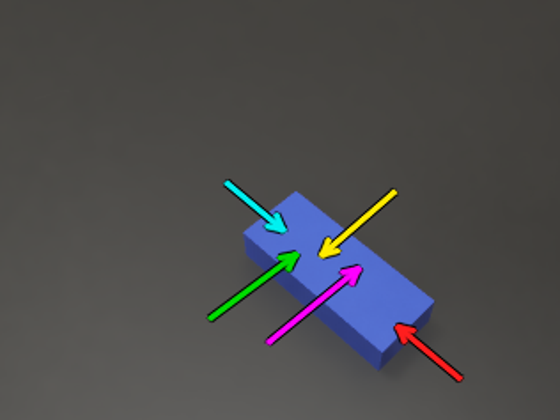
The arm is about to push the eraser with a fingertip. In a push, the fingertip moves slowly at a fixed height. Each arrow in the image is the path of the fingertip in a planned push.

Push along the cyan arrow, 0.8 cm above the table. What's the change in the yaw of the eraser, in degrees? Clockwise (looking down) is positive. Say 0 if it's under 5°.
0
